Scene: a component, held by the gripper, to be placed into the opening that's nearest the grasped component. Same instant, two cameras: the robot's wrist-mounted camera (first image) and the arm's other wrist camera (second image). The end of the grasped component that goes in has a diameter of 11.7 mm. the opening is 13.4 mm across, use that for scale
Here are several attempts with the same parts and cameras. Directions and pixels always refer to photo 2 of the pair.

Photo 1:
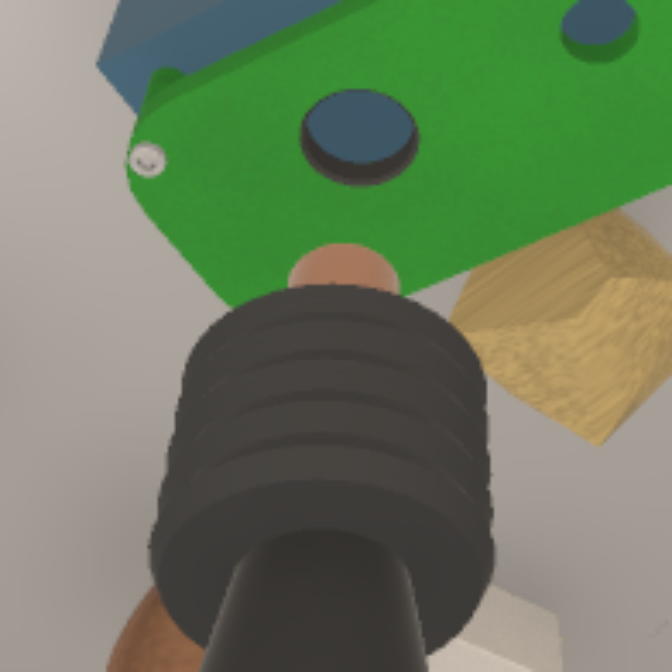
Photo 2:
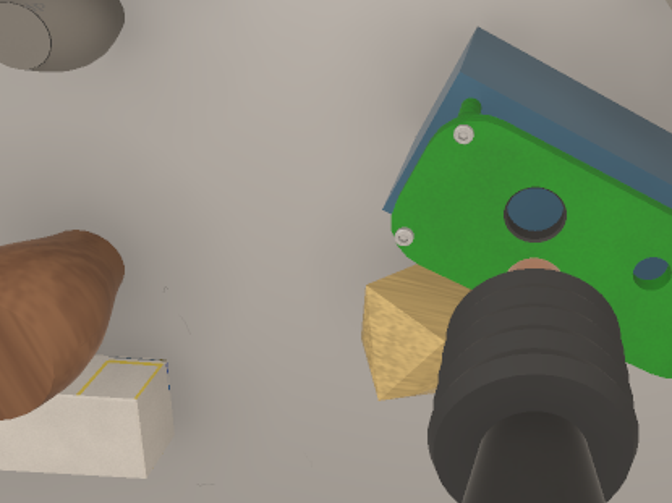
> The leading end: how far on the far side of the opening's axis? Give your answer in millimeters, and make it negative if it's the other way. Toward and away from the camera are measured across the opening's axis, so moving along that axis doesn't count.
-1

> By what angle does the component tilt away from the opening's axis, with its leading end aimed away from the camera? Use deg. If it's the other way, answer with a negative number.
0

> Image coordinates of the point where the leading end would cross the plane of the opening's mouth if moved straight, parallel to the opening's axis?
(534, 213)

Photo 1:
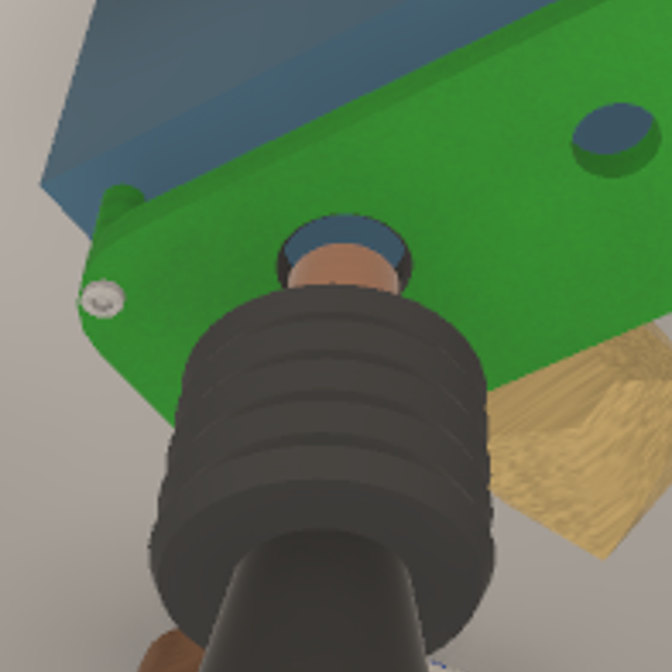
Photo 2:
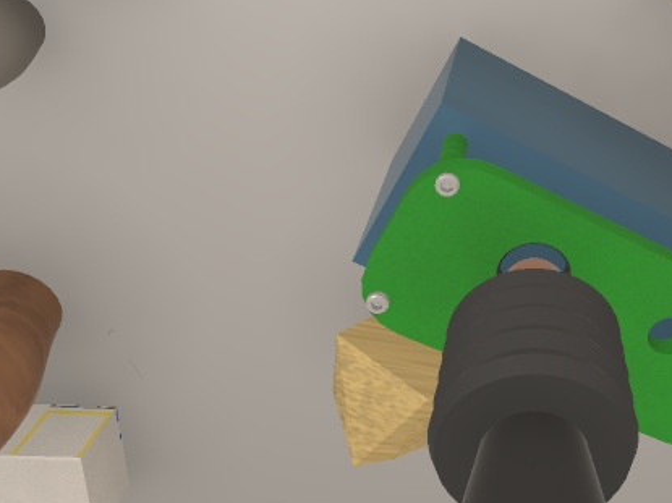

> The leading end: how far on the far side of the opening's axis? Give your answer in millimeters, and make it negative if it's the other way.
0

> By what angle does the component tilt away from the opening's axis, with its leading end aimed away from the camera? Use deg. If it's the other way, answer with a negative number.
2

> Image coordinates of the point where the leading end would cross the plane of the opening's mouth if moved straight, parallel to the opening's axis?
(533, 274)

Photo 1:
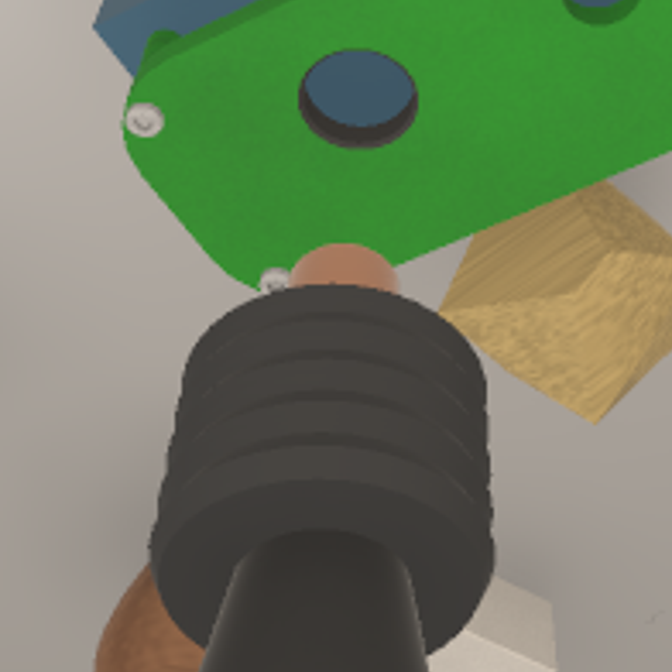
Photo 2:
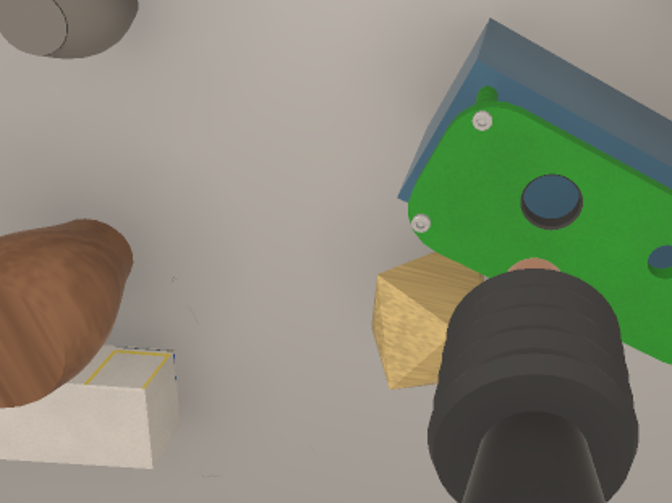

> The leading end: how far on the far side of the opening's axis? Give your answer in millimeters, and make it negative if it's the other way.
2

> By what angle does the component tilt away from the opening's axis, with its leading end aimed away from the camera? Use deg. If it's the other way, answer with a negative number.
0

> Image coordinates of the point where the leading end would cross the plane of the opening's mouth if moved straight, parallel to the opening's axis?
(533, 210)

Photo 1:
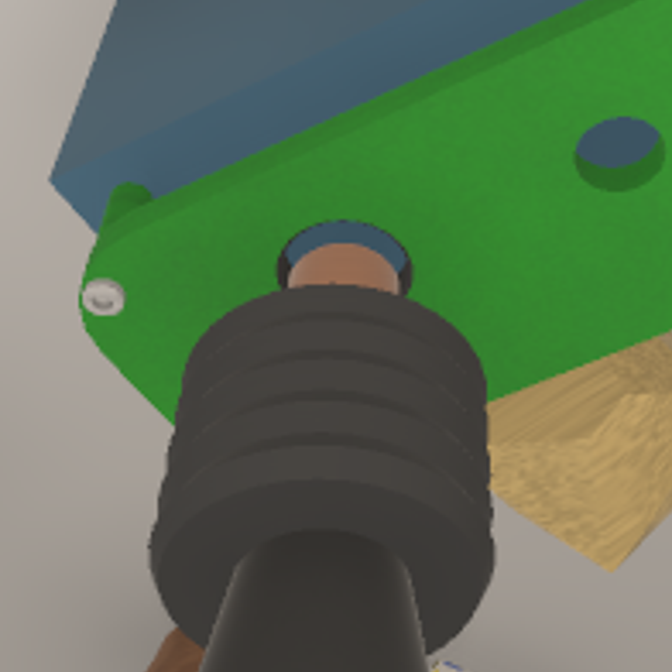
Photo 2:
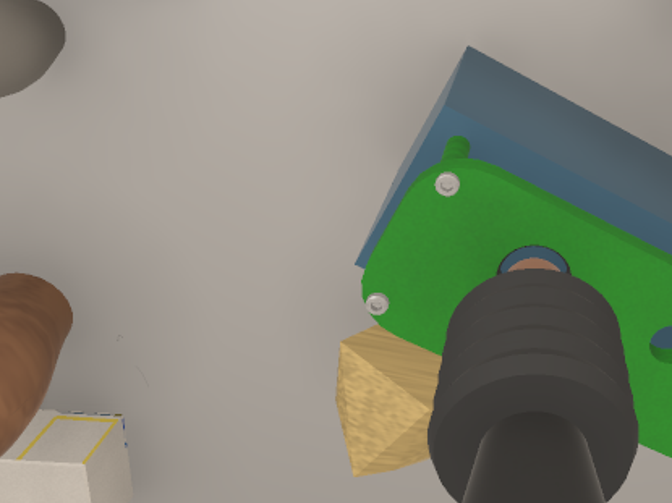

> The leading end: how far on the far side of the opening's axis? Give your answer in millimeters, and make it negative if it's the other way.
0

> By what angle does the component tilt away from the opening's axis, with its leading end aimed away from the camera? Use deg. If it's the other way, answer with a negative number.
0

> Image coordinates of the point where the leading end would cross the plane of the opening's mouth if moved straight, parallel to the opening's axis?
(533, 278)

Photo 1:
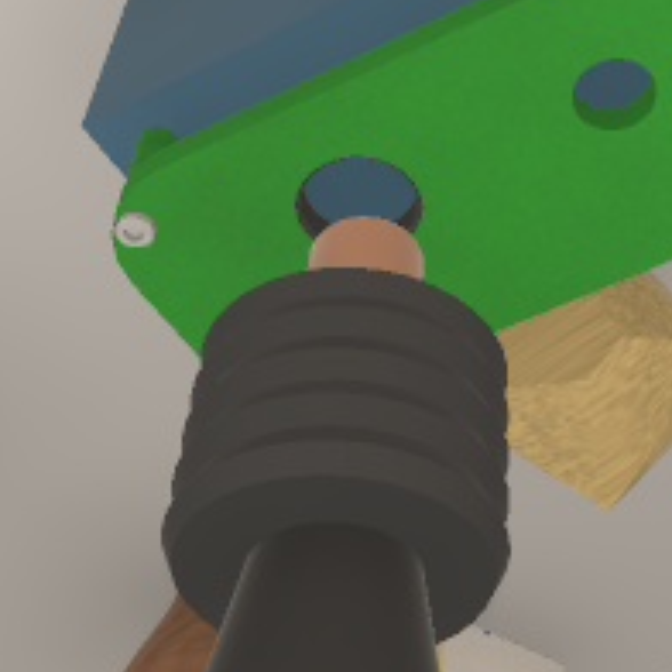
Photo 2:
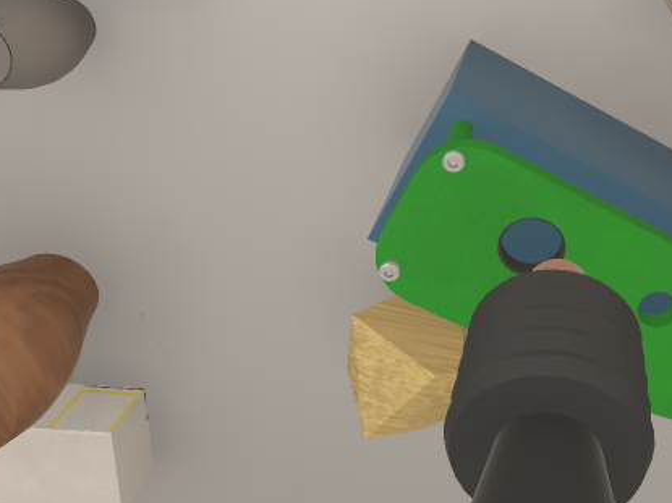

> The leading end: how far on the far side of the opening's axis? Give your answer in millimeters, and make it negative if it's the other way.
-1

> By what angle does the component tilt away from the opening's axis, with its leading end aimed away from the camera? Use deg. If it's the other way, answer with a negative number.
0

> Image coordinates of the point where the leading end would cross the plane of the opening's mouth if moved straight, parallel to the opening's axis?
(555, 242)
